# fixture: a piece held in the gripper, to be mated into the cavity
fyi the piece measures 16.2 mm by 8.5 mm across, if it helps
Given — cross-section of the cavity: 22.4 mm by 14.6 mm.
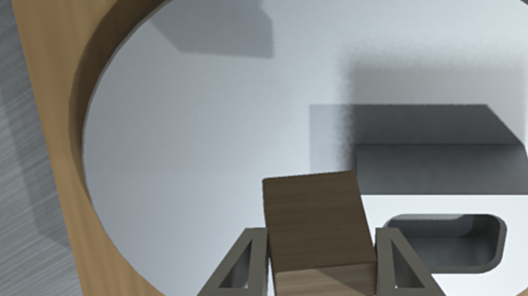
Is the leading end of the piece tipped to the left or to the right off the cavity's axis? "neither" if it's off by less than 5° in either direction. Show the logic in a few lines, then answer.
Leading end at (308, 191)
20 mm back along its center line: (324, 274)
If it were straight, that would be at (307, 275)
The difference has a component of 17.1 px to the right
At about 6.3 px/mm, that's 17.1 / 6.3 = 2.7 mm
Its tail end leans asin(2.7 / 20) = 8° that way, so its leading end points to the left
Answer: Left

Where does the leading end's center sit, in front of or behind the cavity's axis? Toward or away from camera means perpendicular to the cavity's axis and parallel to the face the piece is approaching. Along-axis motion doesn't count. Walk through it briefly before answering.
Leading end at (308, 191), cavity at (442, 244)
Gap along the axis ≈ 9.0 mm
Pushed straight in, it lands at (309, 158)
Its miss has a component of 94.8 px toward the viewer
Scale that way ≈ 3.87 px/mm
Offset = 94.8 / 3.87 = 24.5 mm
Answer: In front

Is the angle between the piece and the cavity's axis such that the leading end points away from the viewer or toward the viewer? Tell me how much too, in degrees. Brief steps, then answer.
Leading end at (308, 191)
20 mm back along its center line: (324, 274)
If it were straight, that would be at (307, 275)
The difference has a component of 1.3 px away from the viewer
At about 4.39 px/mm, that's 1.3 / 4.39 = 0.3 mm
Its tail end leans asin(0.3 / 20) = 1° that way, so its leading end points toward the viewer
Answer: Toward, 1°

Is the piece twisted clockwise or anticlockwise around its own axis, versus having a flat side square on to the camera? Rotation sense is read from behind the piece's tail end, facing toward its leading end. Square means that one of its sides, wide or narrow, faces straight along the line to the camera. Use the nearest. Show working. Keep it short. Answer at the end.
Across its leading end, its midline runs from (262, 195) to (354, 187)
Square to the camera, that would run from (263, 200) to (354, 182)
So it's rolled about 8° clockwise
Answer: Clockwise
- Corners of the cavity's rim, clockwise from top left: (388, 217), (503, 217), (494, 270), (384, 270)
